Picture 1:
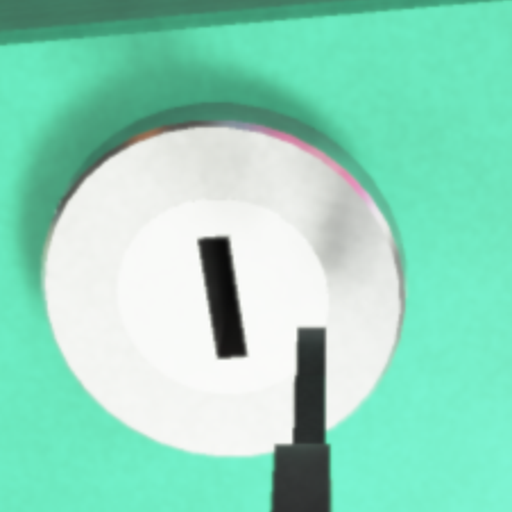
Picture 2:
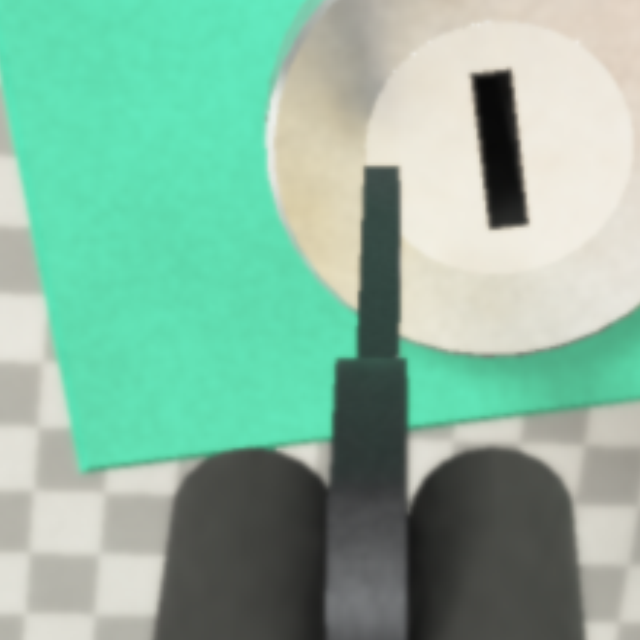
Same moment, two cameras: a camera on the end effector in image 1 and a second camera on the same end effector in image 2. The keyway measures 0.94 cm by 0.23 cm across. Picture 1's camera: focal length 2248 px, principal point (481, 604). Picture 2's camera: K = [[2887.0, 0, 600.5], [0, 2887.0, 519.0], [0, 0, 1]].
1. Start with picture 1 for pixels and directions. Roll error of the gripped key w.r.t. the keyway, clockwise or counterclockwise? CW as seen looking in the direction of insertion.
clockwise
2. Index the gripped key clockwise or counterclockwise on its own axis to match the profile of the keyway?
counterclockwise
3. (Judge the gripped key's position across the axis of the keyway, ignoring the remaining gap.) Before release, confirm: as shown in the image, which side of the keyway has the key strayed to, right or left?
Right
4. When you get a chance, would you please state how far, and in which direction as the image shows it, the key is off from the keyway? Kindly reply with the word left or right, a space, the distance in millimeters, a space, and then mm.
right 7 mm
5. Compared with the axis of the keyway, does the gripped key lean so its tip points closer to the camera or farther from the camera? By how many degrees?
farther, 2°
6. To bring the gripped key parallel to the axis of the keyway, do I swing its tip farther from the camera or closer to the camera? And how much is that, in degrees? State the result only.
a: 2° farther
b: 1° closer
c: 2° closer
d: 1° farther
c
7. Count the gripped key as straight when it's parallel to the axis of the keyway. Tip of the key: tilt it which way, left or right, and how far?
3° to the right
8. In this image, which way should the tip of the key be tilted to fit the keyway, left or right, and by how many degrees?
Right, 3 degrees
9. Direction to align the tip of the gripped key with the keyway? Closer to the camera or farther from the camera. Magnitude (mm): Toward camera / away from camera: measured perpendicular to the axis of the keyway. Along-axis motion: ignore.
farther, 2 mm
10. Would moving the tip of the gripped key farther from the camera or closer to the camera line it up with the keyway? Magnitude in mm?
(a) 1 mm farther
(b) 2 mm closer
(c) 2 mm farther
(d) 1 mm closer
c
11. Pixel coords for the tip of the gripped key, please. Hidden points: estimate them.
(312, 344)
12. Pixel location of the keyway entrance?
(223, 298)
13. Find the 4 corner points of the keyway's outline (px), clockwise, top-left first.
(196, 237), (229, 234), (248, 357), (216, 359)
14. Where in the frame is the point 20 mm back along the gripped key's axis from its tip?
(308, 479)
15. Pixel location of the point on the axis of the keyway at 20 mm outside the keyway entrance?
(193, 427)
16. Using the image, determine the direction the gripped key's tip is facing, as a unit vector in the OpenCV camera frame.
[-0.05, -0.50, 0.86]
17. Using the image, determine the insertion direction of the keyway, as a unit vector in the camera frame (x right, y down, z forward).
[0.00, -0.52, 0.85]
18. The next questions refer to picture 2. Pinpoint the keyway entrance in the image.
(500, 150)
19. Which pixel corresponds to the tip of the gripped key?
(383, 221)
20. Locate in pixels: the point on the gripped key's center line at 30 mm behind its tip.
(376, 502)
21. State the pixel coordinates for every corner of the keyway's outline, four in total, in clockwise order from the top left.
(469, 73), (512, 68), (529, 225), (488, 230)
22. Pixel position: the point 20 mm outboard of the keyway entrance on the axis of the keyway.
(530, 297)
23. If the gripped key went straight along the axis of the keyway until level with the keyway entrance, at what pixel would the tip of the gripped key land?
(377, 161)
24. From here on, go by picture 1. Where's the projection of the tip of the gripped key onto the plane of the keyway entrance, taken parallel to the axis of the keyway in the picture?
(319, 293)
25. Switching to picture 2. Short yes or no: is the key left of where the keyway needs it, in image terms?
Yes
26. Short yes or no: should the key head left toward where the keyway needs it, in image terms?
No
